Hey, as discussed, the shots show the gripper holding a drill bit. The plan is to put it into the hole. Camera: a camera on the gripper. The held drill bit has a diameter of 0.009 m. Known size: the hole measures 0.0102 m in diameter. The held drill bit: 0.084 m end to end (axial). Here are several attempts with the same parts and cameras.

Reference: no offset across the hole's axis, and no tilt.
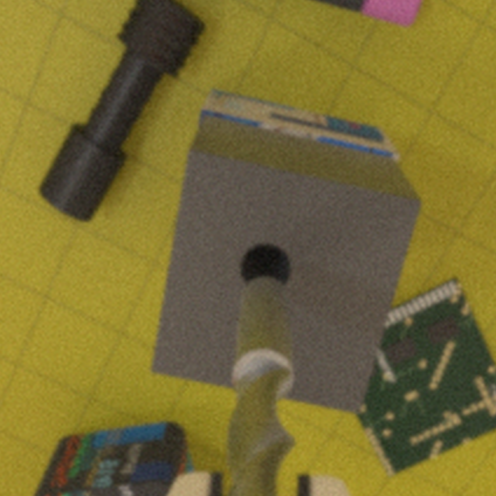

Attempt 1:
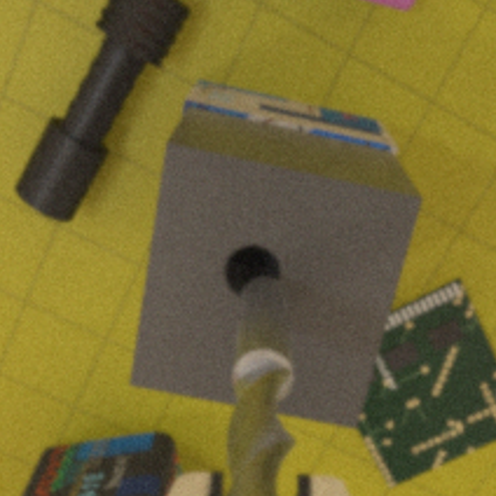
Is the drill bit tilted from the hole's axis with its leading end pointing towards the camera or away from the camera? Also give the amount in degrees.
0 degrees
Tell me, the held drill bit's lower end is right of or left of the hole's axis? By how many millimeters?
Right, 2.5 mm
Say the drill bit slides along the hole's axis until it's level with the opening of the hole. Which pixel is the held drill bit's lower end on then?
(265, 293)

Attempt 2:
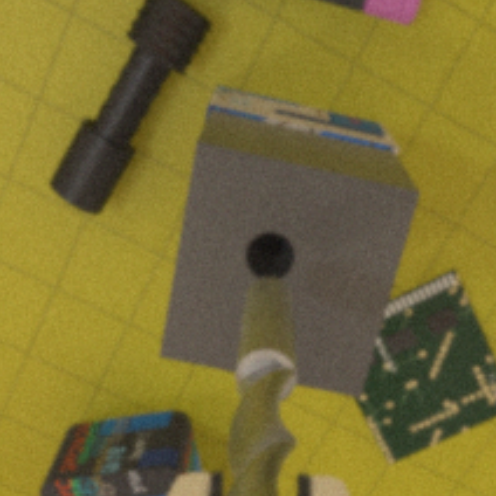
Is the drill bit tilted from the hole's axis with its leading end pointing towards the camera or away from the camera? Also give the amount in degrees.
0 degrees
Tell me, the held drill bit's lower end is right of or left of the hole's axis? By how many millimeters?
0.0 mm
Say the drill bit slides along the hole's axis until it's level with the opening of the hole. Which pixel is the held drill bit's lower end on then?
(270, 257)

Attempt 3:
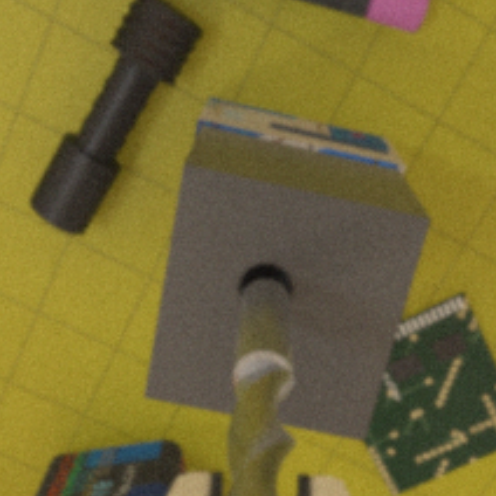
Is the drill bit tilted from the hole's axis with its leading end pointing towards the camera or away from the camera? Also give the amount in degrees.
0 degrees
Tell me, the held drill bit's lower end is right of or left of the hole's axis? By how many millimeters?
0.0 mm
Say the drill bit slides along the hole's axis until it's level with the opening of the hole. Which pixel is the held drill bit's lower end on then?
(265, 289)

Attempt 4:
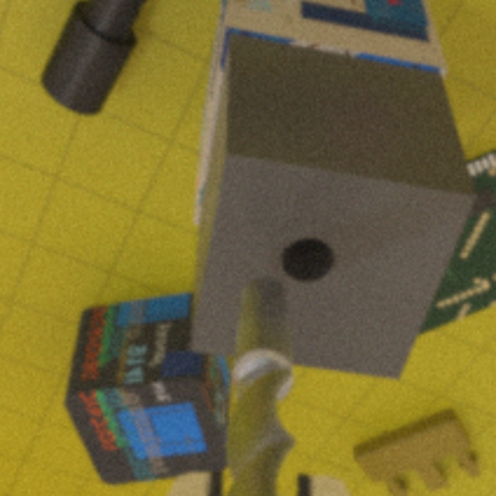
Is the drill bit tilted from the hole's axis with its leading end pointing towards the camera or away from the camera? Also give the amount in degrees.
Away, 21 degrees
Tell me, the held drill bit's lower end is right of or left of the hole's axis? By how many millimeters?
Left, 8.4 mm
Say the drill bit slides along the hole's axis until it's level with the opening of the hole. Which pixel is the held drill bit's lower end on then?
(264, 259)

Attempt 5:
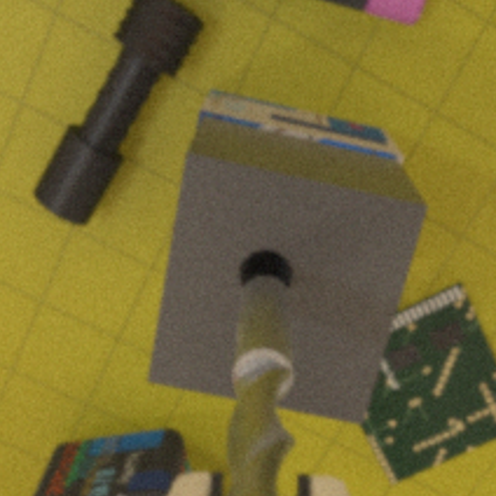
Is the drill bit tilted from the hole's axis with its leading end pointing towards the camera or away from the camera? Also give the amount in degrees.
0 degrees
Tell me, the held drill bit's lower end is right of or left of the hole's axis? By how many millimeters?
Left, 0.1 mm
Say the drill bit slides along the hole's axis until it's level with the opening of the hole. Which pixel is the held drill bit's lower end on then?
(265, 278)

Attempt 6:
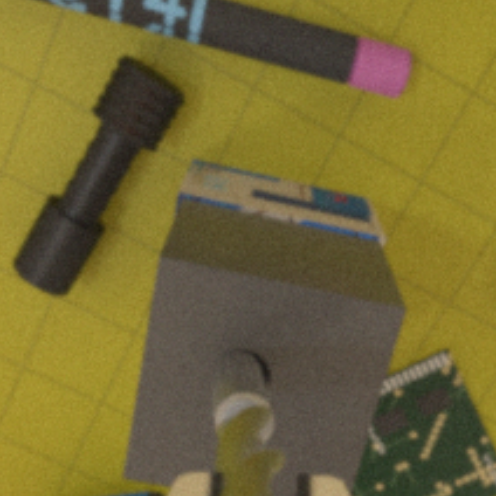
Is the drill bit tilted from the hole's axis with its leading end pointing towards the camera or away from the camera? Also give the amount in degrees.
Away, 12 degrees
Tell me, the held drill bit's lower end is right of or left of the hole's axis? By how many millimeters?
Left, 1.0 mm
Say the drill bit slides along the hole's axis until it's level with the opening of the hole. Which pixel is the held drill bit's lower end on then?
(237, 370)

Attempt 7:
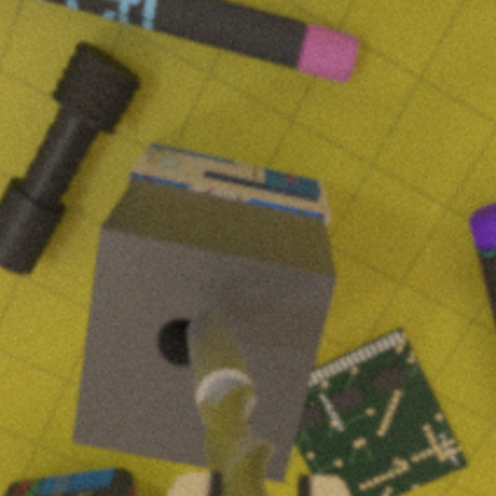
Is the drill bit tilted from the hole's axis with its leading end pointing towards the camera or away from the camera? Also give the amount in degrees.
Away, 7 degrees
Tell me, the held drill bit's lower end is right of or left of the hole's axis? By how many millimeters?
Right, 4.9 mm
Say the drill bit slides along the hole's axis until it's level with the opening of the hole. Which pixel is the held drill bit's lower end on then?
(214, 312)
